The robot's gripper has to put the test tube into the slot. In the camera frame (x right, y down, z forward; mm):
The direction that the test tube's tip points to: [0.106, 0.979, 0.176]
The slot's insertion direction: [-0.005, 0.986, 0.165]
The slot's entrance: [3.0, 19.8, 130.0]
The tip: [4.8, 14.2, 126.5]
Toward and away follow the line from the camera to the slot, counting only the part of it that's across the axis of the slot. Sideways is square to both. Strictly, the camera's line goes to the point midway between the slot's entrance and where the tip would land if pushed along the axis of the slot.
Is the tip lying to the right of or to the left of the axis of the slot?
Right

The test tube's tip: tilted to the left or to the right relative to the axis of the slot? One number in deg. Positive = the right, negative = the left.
6.4

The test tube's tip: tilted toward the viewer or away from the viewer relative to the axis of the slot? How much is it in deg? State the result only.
Away, 0.9°

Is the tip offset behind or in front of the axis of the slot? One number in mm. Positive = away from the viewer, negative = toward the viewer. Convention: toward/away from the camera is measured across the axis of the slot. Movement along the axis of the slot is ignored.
-2.4
